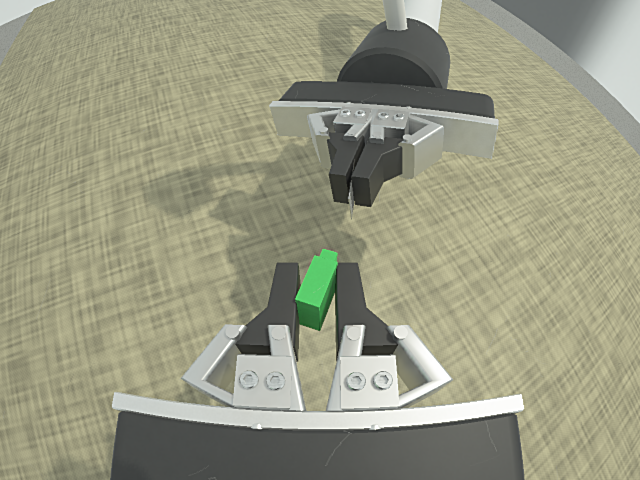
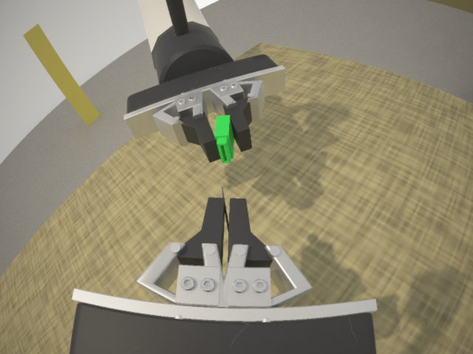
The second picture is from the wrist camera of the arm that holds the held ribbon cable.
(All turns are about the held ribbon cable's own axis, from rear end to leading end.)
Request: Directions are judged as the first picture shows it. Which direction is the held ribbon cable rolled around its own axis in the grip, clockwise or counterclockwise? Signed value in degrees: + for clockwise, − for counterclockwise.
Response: 1
